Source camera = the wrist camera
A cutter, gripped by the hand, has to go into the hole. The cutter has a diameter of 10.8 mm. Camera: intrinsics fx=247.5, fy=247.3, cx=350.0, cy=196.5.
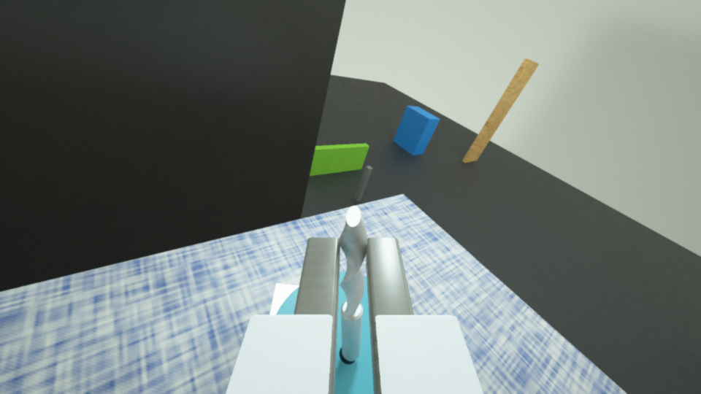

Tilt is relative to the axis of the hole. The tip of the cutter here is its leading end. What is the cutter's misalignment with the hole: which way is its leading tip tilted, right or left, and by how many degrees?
Right, 15 degrees

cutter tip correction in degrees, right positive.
-15
